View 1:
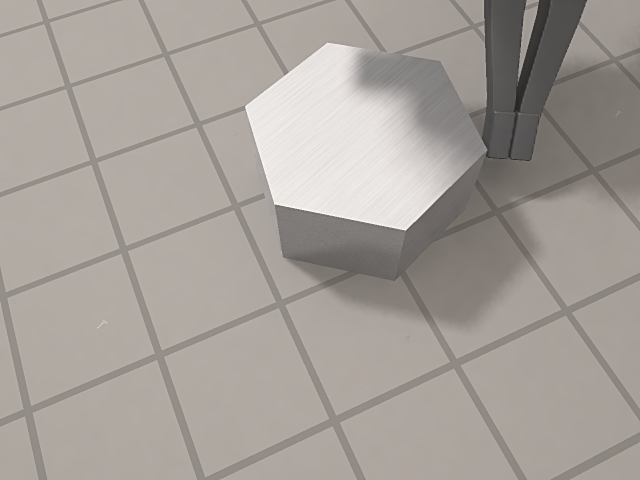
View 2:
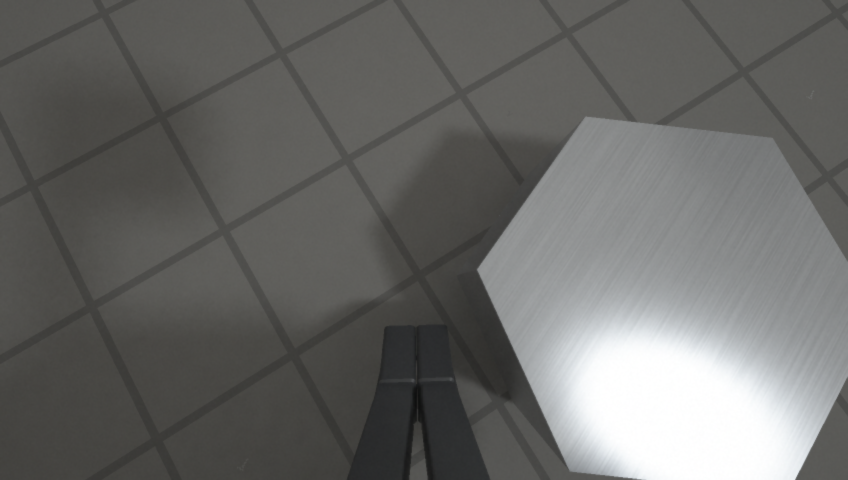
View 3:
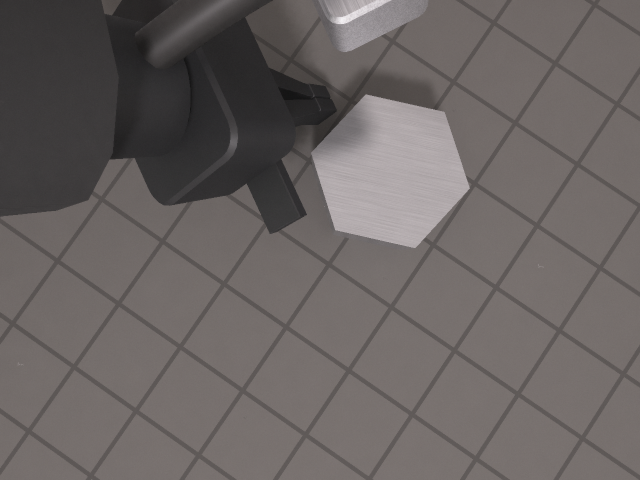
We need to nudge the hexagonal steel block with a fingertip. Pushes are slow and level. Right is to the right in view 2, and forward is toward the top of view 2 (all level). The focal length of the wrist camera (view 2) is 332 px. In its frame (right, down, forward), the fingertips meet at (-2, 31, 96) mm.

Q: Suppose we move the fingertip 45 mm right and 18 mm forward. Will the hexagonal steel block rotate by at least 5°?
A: Yes

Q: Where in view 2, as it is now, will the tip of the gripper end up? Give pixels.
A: (567, 282)

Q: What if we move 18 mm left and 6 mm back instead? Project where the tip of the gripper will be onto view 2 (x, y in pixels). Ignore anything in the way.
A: (352, 370)

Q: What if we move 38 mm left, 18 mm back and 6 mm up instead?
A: (269, 423)
